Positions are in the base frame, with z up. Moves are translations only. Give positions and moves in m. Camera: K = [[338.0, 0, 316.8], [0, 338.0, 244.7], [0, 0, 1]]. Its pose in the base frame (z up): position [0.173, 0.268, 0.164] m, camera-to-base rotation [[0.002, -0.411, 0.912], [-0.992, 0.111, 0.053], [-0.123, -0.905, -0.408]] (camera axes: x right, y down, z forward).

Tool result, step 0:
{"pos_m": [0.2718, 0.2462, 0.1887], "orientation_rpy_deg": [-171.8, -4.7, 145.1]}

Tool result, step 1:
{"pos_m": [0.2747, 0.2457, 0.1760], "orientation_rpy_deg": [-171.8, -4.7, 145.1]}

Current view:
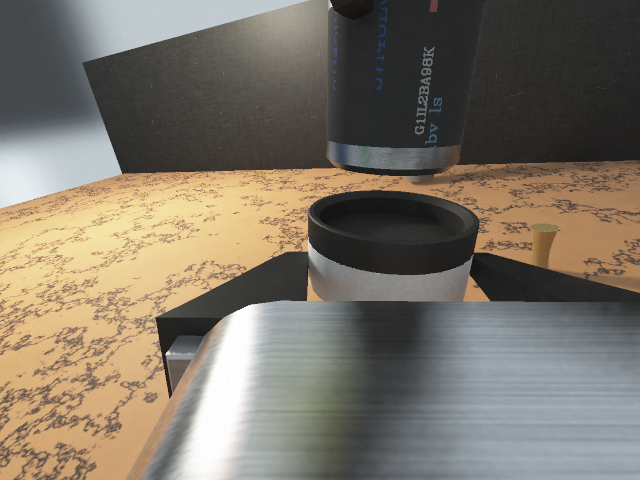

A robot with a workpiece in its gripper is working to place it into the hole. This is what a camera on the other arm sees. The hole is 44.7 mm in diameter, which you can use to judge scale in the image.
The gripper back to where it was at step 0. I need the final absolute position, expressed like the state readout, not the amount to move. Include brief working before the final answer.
Now at [0.2747, 0.2457, 0.1760]
Move by [-0.0029, 0.0005, 0.0127]
x: 0.2747 - 0.0029 = 0.2718
y: 0.2457 + 0.0005 = 0.2462
z: 0.1760 + 0.0127 = 0.1887
Answer: [0.2718, 0.2462, 0.1887]

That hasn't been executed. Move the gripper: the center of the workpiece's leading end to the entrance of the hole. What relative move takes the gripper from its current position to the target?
[0.0018, 0.0000, -0.0150]

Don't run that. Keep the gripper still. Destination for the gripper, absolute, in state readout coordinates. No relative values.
[0.2747, 0.2457, 0.1760]
